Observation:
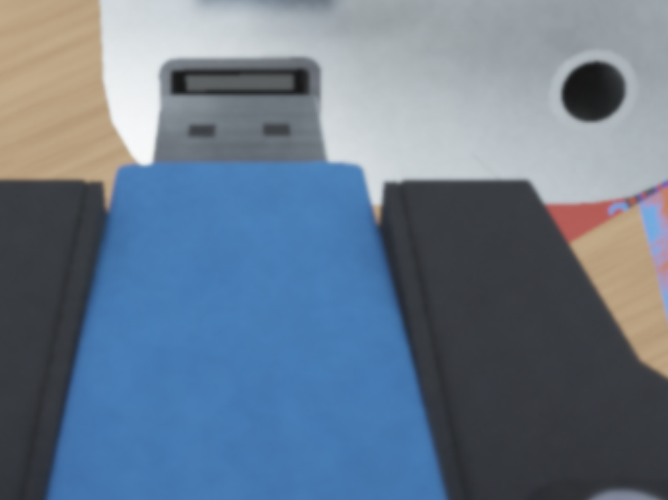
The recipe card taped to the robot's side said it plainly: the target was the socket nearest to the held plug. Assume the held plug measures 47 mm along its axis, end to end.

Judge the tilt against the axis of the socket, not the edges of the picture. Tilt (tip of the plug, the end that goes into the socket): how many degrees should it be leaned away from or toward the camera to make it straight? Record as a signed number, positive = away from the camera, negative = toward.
8°
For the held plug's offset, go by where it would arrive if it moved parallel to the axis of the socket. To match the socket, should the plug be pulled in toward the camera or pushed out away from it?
Pushed out
